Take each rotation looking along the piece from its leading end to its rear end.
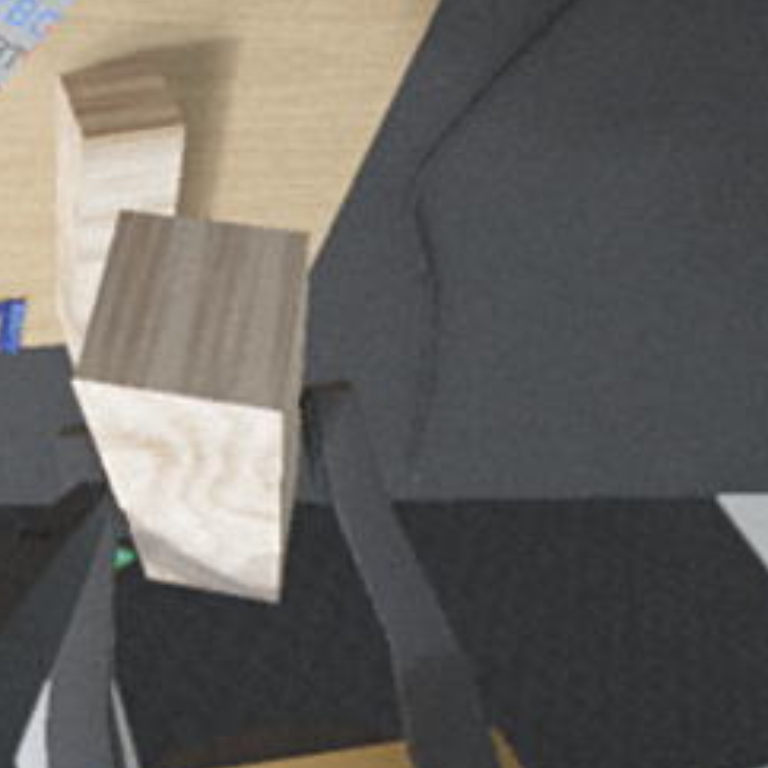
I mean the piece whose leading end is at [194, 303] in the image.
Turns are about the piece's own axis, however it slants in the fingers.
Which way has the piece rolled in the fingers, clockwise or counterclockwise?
clockwise
